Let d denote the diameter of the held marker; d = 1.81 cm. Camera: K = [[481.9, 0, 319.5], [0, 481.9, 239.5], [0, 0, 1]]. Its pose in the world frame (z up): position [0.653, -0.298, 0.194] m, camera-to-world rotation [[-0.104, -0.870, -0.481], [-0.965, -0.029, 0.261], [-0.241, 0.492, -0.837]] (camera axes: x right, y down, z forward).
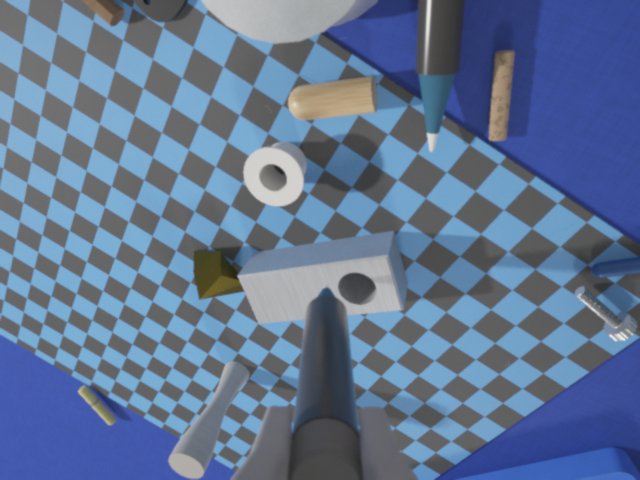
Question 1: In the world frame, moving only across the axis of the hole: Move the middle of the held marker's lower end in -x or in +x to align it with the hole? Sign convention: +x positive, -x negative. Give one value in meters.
-0.0066

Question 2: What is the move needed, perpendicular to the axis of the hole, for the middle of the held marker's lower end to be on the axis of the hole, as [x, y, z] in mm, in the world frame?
[-6.6, -13.7, 0.0]

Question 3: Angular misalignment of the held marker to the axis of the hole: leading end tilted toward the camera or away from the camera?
Away

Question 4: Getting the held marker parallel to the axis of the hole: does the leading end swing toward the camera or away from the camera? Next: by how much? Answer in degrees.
Toward, 19°

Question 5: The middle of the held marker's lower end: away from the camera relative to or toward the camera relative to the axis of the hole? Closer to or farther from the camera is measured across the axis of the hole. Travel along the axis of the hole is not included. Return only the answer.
Toward

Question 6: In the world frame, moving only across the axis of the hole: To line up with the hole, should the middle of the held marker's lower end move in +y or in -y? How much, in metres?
-y, 0.0137 m

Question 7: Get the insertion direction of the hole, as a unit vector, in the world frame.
[0.00, 0.00, -1.00]

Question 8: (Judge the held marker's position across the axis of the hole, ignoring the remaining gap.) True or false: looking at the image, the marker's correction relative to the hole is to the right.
True

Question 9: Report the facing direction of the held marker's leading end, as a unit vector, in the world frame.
[-0.25, 0.25, -0.94]

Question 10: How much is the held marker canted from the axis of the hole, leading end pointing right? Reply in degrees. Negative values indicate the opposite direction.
-8

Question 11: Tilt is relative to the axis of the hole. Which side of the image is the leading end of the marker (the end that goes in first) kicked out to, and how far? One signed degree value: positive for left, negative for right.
8°
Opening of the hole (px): (357, 288)
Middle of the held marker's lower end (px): (326, 286)
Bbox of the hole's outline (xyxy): [338, 272, 376, 304]
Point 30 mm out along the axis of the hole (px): (345, 326)
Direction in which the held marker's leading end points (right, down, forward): [0.01, -0.25, 0.97]
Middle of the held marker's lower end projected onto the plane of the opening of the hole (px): (330, 276)
